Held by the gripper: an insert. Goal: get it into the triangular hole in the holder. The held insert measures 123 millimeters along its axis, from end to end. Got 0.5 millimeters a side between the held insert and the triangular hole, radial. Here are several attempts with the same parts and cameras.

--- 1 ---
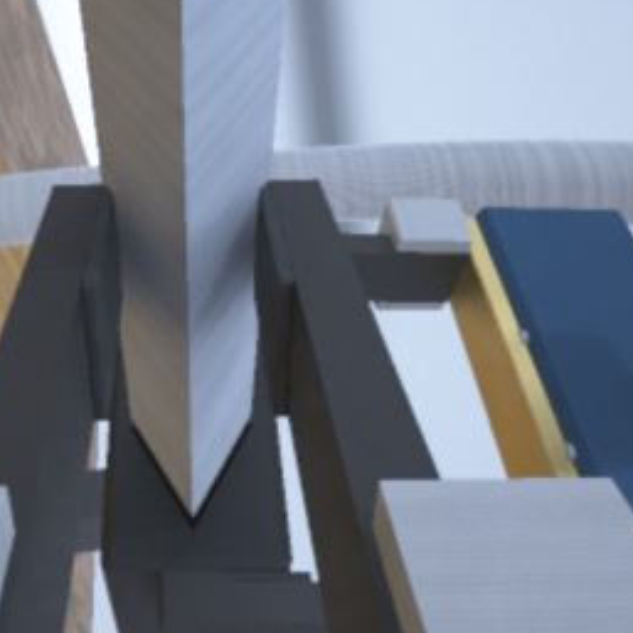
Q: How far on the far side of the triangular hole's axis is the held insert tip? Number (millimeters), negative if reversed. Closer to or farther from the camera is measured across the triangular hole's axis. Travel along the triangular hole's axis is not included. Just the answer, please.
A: 0.0
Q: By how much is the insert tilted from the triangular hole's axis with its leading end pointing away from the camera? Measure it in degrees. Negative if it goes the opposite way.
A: 0
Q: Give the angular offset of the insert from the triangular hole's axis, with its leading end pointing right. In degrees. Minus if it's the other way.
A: 0
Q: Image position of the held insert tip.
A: (191, 447)

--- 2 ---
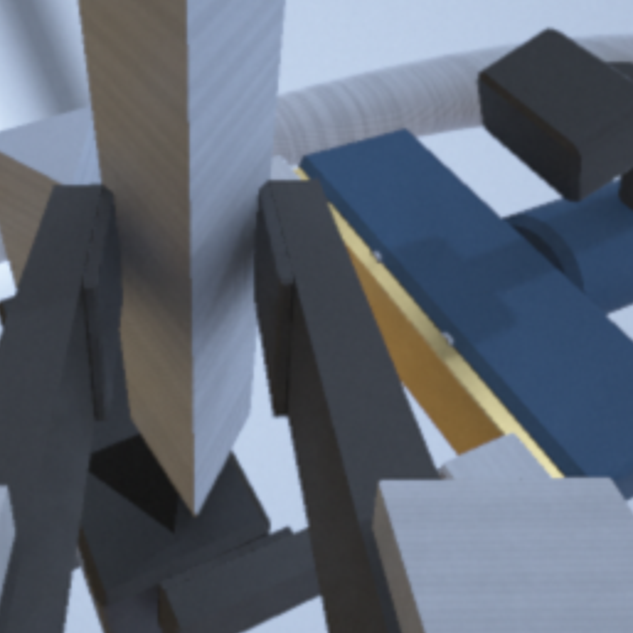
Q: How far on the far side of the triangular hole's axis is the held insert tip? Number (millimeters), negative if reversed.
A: 0.4
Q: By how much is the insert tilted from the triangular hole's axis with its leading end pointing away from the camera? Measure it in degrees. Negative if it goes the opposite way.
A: 0
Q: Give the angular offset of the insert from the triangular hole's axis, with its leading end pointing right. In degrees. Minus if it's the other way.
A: 0
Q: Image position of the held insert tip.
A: (192, 447)

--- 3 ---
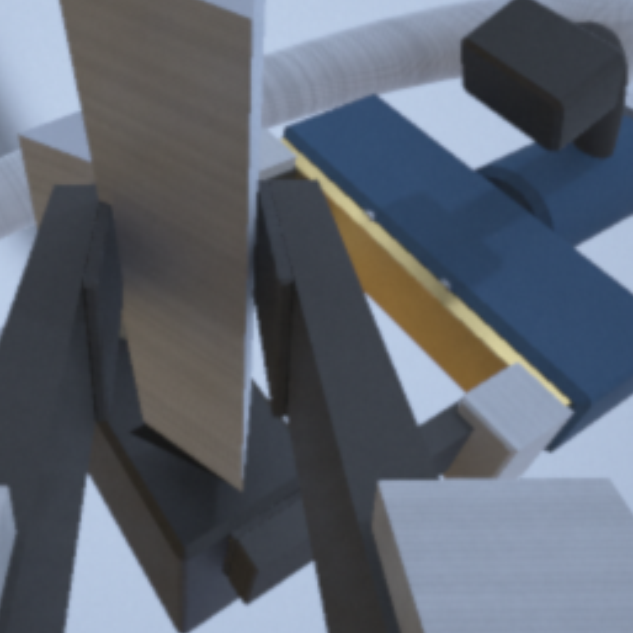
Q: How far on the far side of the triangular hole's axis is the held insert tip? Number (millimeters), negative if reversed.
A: -5.5
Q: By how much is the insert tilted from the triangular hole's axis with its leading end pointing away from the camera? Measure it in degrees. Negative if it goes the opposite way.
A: 3
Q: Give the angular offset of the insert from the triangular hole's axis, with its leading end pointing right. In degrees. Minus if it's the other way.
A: 3
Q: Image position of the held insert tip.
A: (212, 428)

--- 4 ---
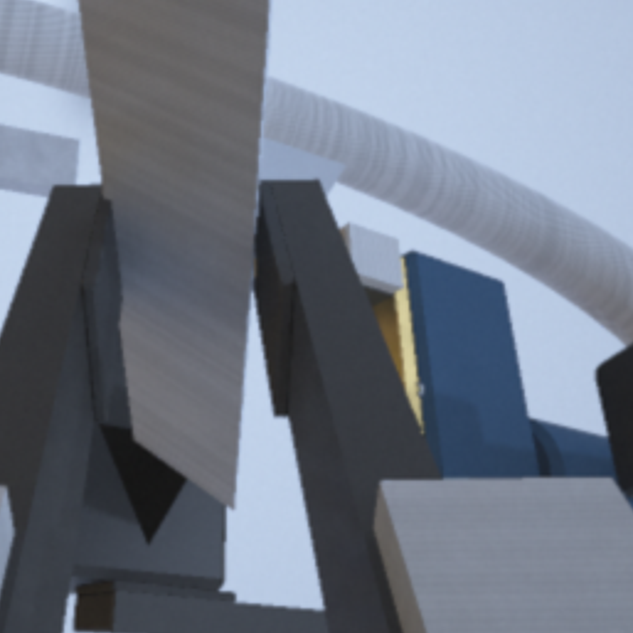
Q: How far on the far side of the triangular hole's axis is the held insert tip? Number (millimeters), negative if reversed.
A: 6.8
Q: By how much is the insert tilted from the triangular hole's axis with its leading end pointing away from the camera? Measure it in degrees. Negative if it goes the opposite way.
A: 17
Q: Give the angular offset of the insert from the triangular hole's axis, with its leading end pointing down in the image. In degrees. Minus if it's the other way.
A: 26
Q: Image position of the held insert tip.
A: (204, 447)

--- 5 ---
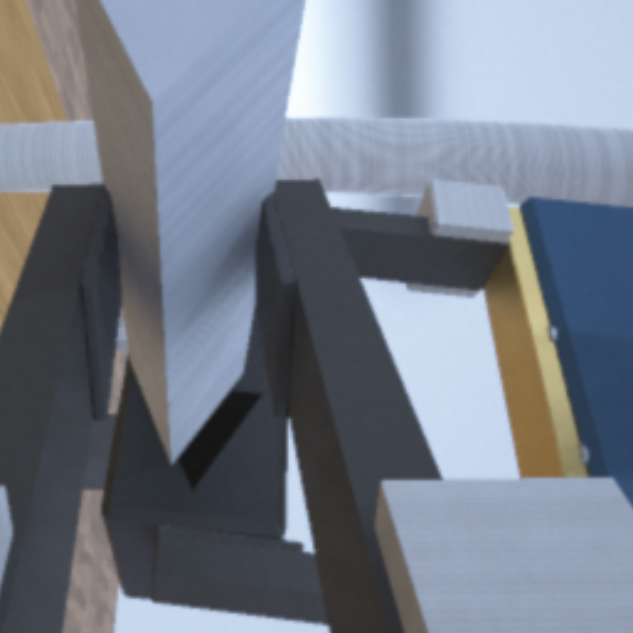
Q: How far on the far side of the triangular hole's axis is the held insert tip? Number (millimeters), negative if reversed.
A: 4.8
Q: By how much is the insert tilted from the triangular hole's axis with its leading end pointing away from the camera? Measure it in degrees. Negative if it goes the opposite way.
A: 8
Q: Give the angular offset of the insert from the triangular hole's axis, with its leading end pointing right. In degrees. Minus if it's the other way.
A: -1
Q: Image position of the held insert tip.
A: (181, 397)

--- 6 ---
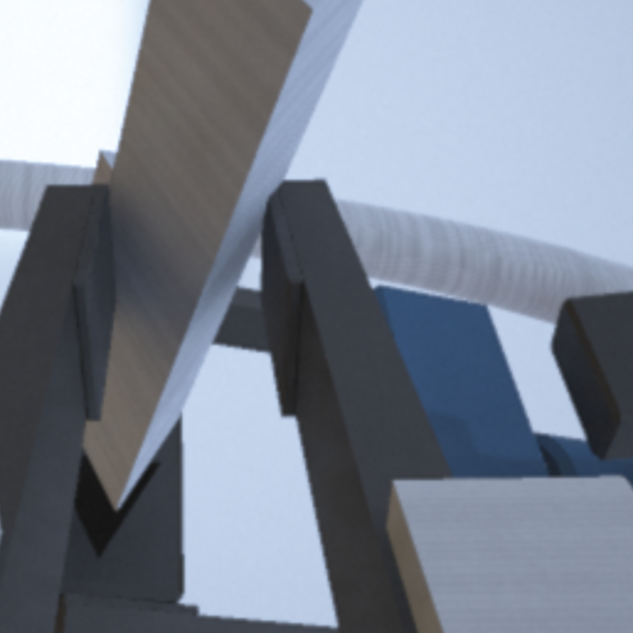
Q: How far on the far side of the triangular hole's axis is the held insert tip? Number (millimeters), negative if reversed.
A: 0.1
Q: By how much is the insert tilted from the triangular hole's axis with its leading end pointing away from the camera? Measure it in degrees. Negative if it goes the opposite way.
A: 0
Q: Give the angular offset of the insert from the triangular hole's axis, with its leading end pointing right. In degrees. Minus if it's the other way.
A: 0
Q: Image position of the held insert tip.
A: (119, 441)

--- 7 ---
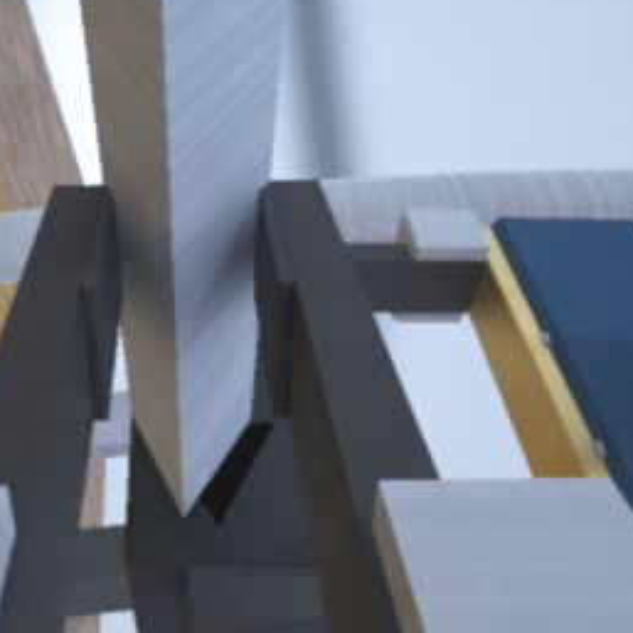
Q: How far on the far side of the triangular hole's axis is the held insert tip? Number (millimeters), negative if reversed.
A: 0.2
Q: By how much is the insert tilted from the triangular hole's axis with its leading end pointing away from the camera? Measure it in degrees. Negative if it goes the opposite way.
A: 4
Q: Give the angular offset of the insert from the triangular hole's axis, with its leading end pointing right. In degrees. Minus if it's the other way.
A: -1
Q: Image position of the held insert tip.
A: (188, 447)

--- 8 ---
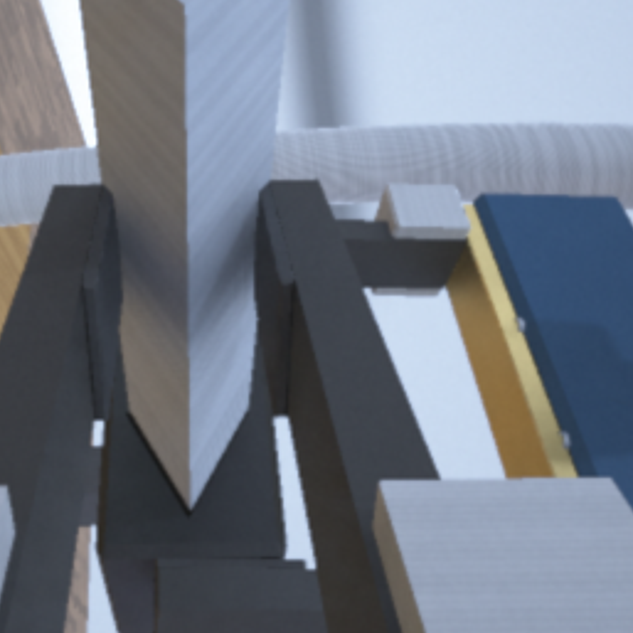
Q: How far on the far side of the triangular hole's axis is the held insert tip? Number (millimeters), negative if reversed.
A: -0.1
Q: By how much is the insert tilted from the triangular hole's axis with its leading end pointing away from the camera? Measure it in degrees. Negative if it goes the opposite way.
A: 0
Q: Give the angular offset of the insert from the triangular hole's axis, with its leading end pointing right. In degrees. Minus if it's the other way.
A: 0
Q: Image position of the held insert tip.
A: (189, 440)
